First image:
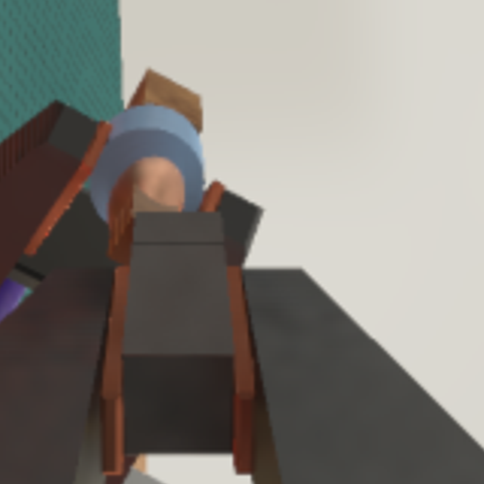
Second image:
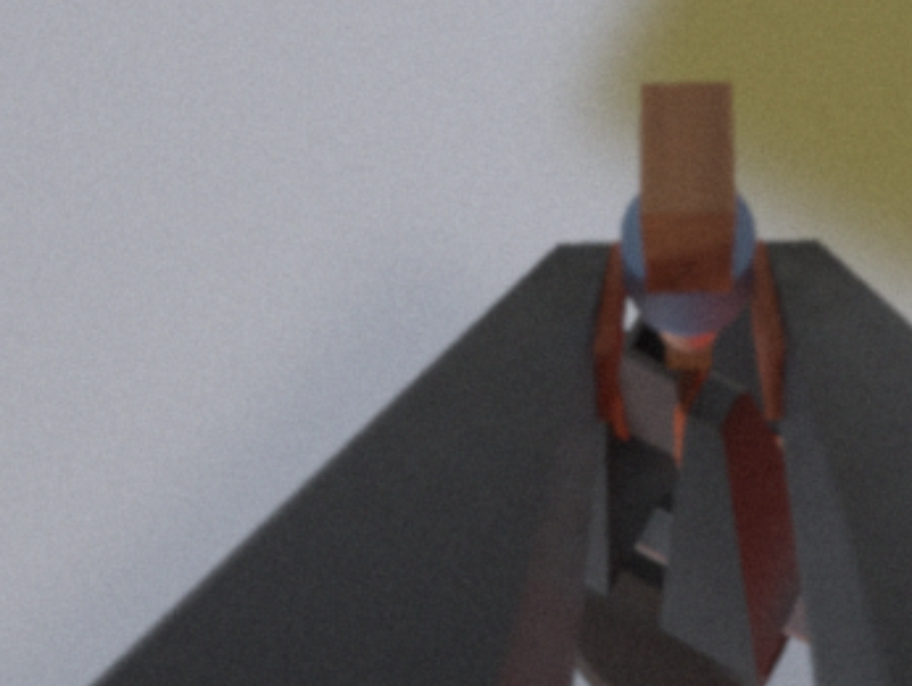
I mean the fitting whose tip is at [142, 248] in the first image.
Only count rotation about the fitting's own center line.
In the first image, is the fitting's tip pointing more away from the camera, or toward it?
toward
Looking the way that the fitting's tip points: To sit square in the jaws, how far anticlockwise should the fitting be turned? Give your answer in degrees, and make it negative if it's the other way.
0
